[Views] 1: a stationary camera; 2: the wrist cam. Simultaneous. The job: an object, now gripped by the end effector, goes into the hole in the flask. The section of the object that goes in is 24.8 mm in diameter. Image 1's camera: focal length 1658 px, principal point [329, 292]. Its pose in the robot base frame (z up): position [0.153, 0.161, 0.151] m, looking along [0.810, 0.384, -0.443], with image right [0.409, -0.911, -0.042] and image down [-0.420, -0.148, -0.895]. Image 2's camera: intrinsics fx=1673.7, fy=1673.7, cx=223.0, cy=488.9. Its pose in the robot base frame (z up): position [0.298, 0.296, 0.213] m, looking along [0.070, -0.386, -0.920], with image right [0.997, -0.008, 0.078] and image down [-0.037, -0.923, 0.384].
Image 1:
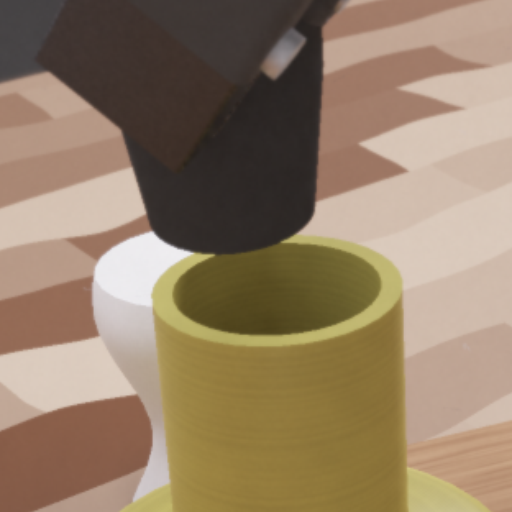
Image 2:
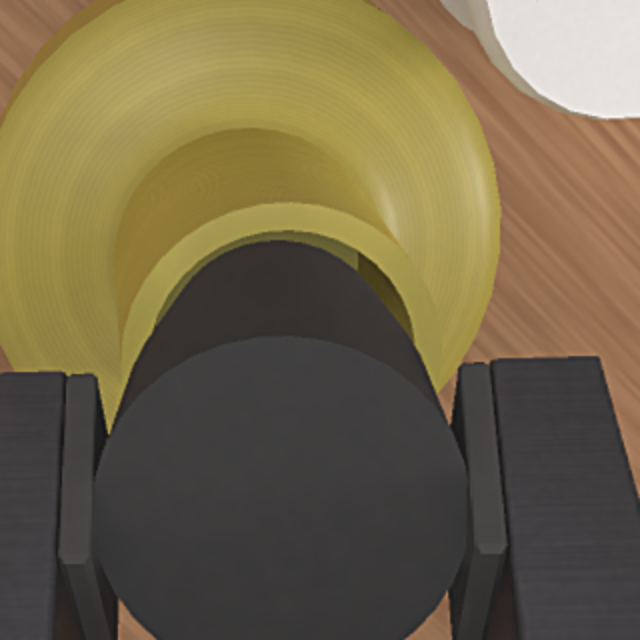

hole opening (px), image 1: [277, 286]
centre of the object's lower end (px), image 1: [232, 212]
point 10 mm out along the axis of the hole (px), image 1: [272, 212]
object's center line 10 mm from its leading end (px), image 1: [223, 137]
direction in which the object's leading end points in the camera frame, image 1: [0.07, 0.85, 0.53]
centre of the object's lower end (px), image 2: [276, 349]
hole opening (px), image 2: [282, 362]
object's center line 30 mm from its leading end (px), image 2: [280, 481]
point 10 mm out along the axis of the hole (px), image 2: [294, 397]
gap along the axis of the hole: 10.1 mm
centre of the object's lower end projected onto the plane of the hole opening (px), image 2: [265, 317]
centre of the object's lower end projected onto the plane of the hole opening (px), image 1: [238, 287]
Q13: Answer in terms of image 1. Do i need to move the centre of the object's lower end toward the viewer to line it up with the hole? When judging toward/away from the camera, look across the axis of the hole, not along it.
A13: yes
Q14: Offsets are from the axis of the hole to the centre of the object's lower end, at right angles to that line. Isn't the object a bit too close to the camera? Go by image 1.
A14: No
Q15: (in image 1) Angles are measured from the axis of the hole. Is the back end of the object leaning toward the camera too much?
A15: Yes
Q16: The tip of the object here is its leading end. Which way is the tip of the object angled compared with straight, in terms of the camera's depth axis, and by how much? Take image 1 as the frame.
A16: Away from the camera, 5°
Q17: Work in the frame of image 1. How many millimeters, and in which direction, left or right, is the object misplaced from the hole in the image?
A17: 4.8 mm, left
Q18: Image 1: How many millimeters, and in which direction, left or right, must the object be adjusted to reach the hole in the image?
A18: 4.8 mm, right
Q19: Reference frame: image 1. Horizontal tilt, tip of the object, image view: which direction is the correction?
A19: Left
